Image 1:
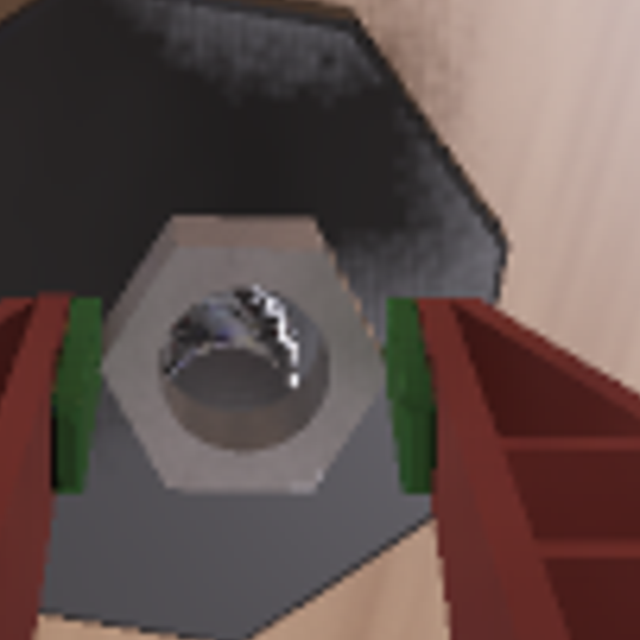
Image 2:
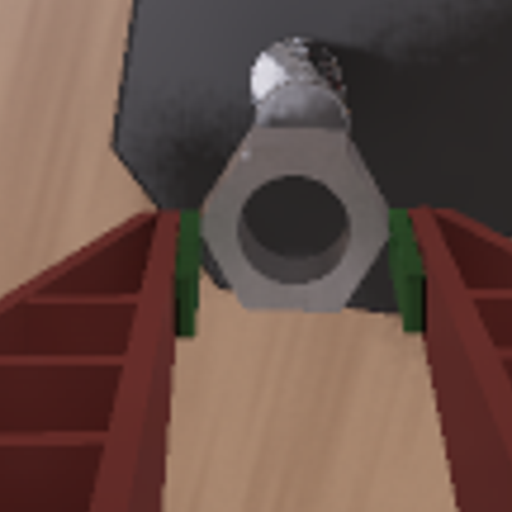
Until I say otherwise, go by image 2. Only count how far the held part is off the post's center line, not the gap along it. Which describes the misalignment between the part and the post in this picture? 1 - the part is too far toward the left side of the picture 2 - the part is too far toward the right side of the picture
1
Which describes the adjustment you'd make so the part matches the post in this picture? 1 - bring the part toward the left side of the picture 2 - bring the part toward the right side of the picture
2
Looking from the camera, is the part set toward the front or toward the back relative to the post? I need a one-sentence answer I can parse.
It is set toward the back.
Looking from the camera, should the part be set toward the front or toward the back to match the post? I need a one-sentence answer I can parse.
It should be set toward the front.
